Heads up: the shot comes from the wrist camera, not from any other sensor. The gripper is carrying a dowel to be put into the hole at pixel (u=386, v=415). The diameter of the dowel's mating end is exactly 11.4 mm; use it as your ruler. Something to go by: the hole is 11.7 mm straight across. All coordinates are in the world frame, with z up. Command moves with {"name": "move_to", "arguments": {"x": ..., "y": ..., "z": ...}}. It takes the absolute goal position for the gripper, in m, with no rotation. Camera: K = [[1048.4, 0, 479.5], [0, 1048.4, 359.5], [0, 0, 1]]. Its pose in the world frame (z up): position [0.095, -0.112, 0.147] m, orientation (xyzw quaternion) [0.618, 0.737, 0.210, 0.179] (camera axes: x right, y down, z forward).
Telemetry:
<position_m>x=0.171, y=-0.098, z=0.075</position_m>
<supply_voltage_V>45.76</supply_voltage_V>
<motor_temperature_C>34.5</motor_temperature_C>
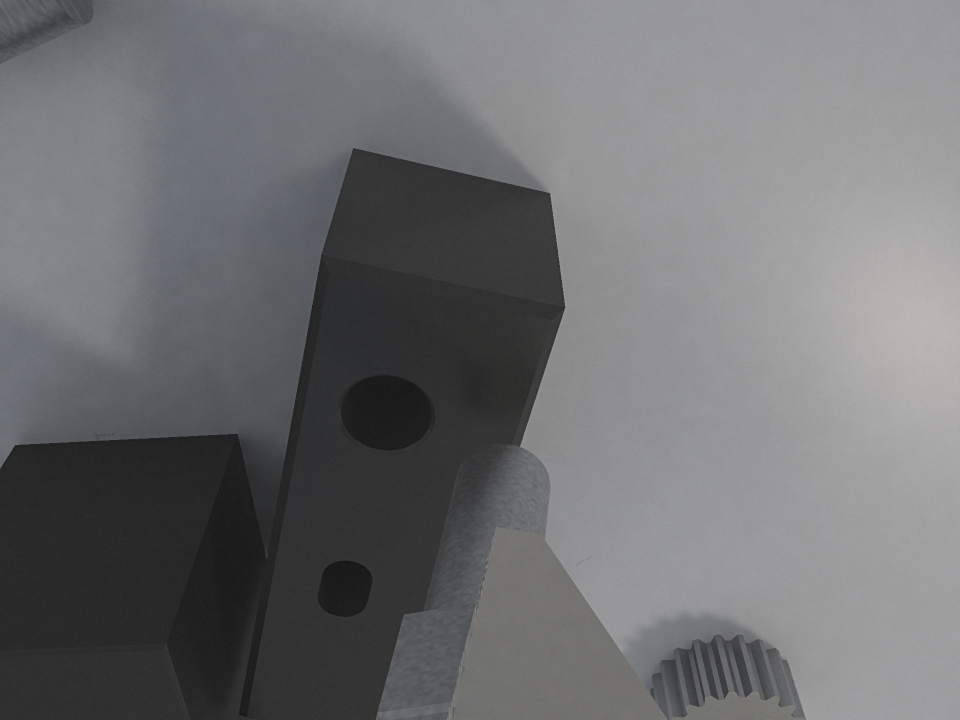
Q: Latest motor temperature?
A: 34.5 C
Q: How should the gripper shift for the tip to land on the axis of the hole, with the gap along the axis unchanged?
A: {"name": "move_to", "arguments": {"x": 0.171, "y": -0.113, "z": 0.075}}
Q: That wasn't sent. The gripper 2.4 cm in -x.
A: {"name": "move_to", "arguments": {"x": 0.147, "y": -0.098, "z": 0.075}}
